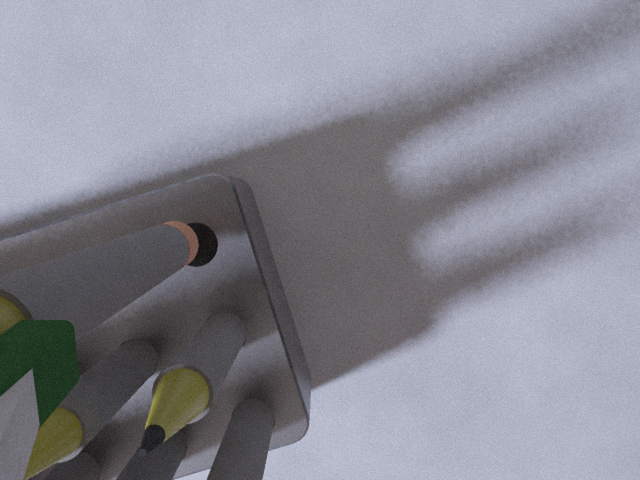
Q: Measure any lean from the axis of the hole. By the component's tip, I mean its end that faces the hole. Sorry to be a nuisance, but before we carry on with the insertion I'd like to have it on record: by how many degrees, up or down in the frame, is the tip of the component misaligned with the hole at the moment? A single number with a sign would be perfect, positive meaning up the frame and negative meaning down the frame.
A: +2°
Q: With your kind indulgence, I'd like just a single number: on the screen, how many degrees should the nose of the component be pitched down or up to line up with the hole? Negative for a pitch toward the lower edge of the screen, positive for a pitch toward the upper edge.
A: -2°
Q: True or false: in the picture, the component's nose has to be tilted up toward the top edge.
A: False
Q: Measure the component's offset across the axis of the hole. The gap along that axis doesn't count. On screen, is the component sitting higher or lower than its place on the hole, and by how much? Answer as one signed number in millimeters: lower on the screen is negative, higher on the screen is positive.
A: +1.4 mm
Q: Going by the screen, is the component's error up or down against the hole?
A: The error is up on the screen.
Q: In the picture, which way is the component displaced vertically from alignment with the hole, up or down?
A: Up
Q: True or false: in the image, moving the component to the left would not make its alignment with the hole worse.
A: False
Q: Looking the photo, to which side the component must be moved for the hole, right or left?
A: Right
